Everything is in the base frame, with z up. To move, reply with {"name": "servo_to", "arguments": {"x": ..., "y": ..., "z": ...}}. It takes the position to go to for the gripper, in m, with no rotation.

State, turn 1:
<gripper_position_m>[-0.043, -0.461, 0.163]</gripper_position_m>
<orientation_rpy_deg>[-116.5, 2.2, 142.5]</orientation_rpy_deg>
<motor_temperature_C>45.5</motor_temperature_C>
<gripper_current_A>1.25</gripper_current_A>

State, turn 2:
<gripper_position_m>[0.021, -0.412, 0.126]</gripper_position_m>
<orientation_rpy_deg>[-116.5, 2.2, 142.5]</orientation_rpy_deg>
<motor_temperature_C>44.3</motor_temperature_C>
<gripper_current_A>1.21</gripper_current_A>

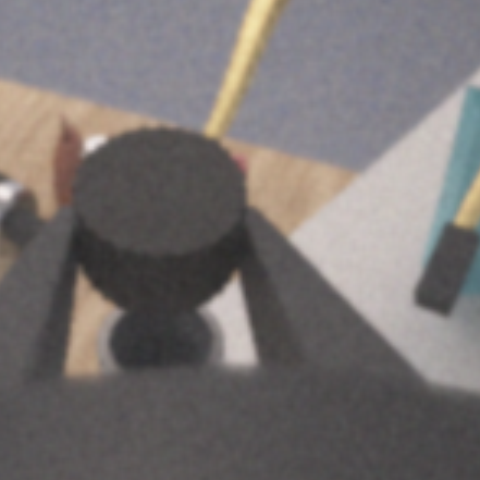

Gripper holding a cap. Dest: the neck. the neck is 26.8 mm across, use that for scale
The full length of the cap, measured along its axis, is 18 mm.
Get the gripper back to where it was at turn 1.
{"name": "servo_to", "arguments": {"x": -0.043, "y": -0.461, "z": 0.163}}
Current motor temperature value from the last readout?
44.3 C
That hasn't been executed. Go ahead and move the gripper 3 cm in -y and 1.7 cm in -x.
{"name": "servo_to", "arguments": {"x": 0.004, "y": -0.442, "z": 0.126}}
